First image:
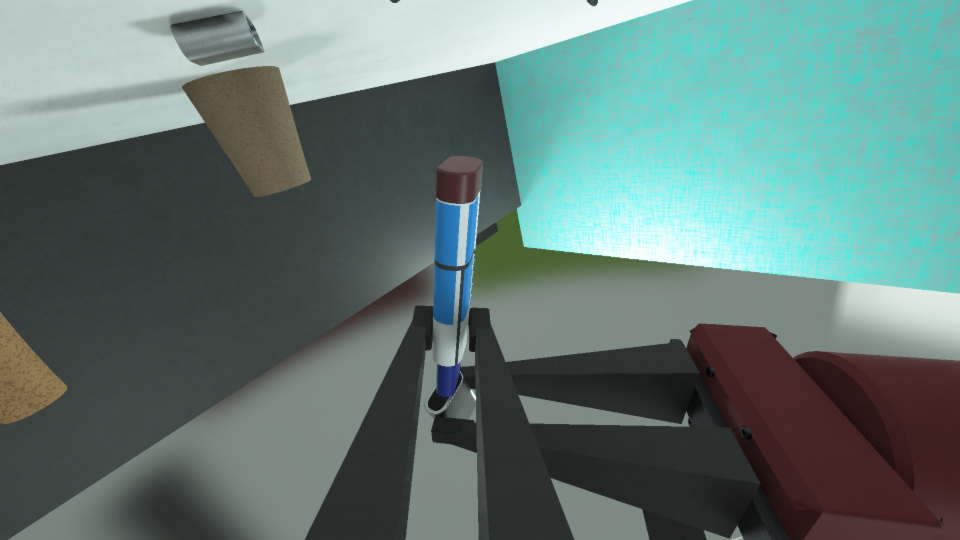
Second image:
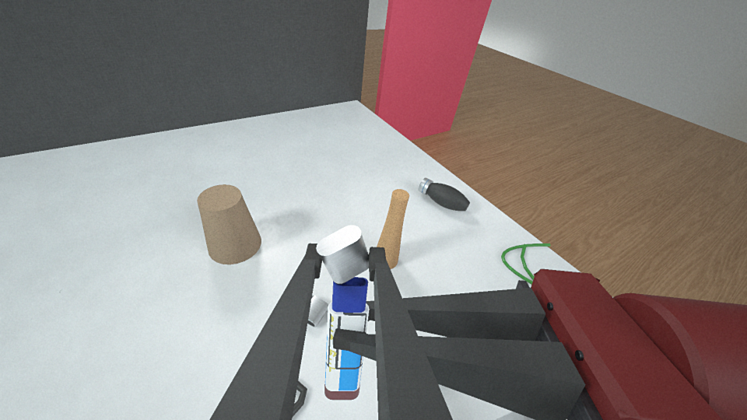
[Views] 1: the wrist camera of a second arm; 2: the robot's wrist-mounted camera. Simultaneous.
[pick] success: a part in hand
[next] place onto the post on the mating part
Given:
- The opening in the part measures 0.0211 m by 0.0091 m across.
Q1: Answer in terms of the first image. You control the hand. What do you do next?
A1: Swing the part's rear end 20 degrees left and 15 degrees to the near side, pivoting on its leading end. Twist it 22 degrees clockwise, as seen from its rear end. Move the part 2 mm right and 1 mm to the near side. Then push it straight on.
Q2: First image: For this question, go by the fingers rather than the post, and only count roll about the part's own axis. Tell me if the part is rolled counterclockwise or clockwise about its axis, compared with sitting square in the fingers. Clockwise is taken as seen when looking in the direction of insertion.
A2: Counterclockwise
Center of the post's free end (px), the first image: [448, 380]
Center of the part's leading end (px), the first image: [443, 390]
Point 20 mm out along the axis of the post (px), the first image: [446, 409]
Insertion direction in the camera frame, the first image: [0.07, -0.87, -0.48]
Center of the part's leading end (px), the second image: [351, 268]
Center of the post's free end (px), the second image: [350, 281]
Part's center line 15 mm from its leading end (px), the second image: [344, 253]
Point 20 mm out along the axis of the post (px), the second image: [353, 252]
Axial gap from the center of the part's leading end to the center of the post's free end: 7 mm
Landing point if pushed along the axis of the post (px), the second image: [350, 279]
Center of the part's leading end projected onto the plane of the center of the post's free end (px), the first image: [444, 379]
